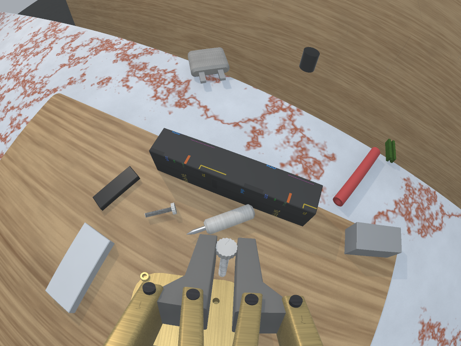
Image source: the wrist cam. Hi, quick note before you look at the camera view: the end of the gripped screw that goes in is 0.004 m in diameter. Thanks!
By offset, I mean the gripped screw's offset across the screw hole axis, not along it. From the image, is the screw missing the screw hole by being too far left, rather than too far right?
No
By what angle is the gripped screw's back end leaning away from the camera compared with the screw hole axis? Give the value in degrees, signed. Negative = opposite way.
0
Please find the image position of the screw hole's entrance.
[216, 300]
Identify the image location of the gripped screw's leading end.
[222, 273]
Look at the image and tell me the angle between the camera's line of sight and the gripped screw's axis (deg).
27°
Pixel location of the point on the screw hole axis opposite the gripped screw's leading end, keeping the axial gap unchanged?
[216, 273]
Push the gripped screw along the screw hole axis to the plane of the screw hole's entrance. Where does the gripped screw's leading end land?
[220, 300]
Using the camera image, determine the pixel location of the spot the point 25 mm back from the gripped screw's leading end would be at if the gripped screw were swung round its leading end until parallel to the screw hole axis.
[223, 248]
